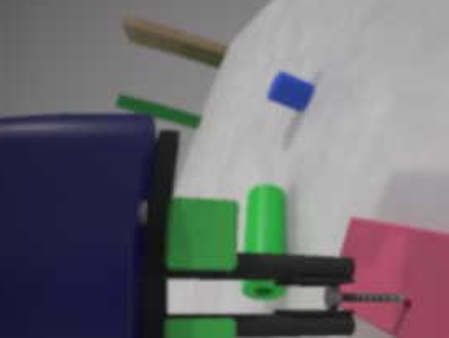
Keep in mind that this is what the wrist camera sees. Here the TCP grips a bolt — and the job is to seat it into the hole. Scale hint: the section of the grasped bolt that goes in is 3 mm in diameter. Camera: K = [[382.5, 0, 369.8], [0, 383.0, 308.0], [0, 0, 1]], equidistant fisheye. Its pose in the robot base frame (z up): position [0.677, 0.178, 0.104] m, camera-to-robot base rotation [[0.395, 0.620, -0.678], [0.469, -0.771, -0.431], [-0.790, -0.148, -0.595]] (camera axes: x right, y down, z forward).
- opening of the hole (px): (407, 305)
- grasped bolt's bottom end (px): (401, 298)
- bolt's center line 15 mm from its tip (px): (360, 297)
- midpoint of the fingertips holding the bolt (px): (339, 297)
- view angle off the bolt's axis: 58°
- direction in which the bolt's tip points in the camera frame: [0.89, 0.00, 0.47]
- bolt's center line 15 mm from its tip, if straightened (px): (365, 290)
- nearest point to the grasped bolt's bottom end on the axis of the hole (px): (400, 303)
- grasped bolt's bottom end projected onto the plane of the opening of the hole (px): (408, 299)
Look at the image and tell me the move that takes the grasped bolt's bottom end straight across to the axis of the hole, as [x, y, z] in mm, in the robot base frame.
[0.9, -1.6, 0.0]
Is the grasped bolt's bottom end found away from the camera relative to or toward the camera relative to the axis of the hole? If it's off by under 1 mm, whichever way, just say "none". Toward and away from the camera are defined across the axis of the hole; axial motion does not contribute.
none
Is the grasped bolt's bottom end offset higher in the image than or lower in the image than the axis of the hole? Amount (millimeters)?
1.8 mm higher
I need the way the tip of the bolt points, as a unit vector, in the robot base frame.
[0.03, 0.21, -0.98]
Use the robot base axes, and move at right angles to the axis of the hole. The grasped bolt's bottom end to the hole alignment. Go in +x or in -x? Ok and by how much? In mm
0.9 mm +x
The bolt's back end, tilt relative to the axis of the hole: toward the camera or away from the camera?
away
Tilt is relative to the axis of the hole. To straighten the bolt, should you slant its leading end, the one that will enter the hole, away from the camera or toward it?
away
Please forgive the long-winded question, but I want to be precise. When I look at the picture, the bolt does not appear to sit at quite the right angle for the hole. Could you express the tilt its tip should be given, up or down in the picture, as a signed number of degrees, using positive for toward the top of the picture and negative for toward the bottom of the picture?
-10°
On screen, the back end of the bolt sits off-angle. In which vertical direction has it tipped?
Down
